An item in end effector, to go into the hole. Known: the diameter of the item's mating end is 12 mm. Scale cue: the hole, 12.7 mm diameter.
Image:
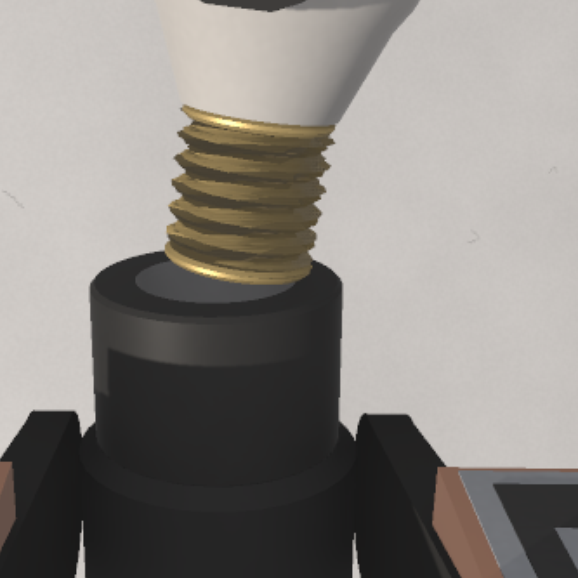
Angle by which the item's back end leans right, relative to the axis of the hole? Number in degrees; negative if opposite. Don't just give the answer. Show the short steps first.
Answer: Leading end at (236, 262)
10 mm back along its center line: (255, 136)
If it were straight, that would be at (236, 135)
The difference has a component of 19.3 px right
At about 13.27 px/mm, that's 19.3 / 13.27 = 1.5 mm
Its back end leans asin(1.5 / 10) = 9° that way, so its leading end points left
Answer: 9
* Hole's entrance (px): (215, 278)
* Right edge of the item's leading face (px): (309, 272)
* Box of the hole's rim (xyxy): [135, 256, 295, 302]
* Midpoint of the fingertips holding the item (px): (256, 5)
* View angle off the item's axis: 74 degrees
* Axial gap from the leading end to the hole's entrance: 1.3 mm
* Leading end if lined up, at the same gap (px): (215, 262)
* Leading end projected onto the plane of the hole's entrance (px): (236, 278)
